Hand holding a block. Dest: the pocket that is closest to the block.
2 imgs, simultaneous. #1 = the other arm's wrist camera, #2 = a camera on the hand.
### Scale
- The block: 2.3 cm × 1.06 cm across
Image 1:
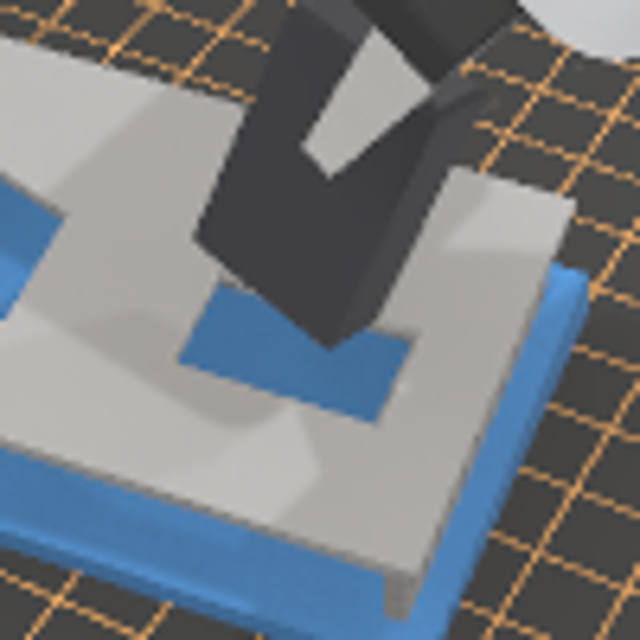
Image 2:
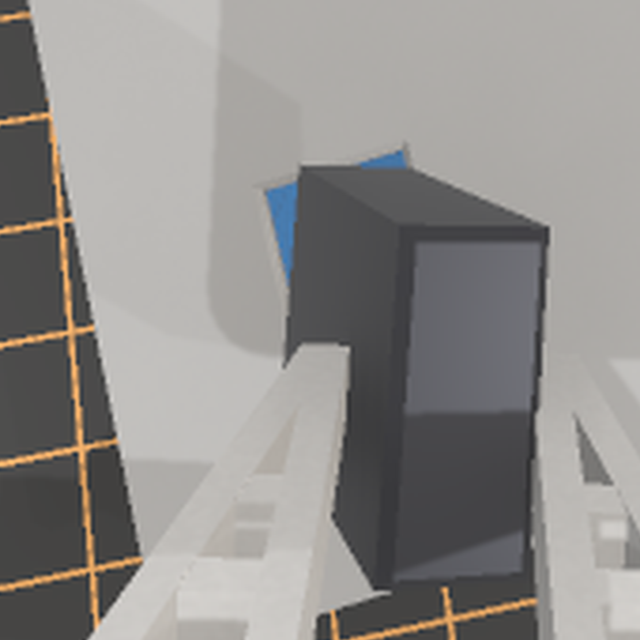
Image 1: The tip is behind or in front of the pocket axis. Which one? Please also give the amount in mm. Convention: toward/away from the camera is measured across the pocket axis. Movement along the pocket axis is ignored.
1 mm behind

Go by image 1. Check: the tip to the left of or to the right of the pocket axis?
Left

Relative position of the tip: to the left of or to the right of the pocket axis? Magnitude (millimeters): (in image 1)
1 mm left

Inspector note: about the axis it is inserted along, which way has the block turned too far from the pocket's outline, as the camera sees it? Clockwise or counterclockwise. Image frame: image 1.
clockwise

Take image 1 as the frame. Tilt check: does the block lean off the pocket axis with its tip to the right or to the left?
Left

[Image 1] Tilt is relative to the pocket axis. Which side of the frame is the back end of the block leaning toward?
Right

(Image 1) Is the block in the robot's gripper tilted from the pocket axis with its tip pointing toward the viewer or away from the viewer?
Toward

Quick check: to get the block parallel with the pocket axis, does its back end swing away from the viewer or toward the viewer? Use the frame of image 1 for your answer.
Toward
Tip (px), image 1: [281, 285]
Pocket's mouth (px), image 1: [293, 345]
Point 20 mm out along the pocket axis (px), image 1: [293, 244]
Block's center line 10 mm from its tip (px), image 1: [308, 226]
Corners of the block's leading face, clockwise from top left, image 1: [199, 247], [240, 225], [364, 324], [324, 349]
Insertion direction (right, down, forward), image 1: [0.01, 0.68, 0.74]
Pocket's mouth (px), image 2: [365, 303]
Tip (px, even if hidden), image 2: [344, 292]
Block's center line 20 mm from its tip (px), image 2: [398, 342]
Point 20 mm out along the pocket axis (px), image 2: [333, 314]
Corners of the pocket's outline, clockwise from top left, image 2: [261, 190], [401, 148], [474, 421], [327, 466]
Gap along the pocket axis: 11 mm
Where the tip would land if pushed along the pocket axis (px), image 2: [361, 287]
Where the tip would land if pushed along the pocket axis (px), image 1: [282, 342]
